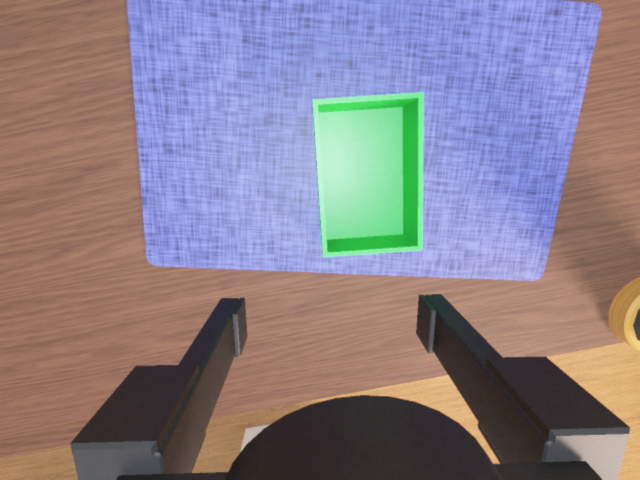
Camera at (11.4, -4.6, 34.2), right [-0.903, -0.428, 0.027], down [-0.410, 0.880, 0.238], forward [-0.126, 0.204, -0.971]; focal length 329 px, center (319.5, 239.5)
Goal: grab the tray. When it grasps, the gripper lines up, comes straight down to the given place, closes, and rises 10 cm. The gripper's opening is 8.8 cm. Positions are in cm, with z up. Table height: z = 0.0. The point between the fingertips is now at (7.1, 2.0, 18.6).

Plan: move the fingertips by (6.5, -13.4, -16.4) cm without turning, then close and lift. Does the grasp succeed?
No.
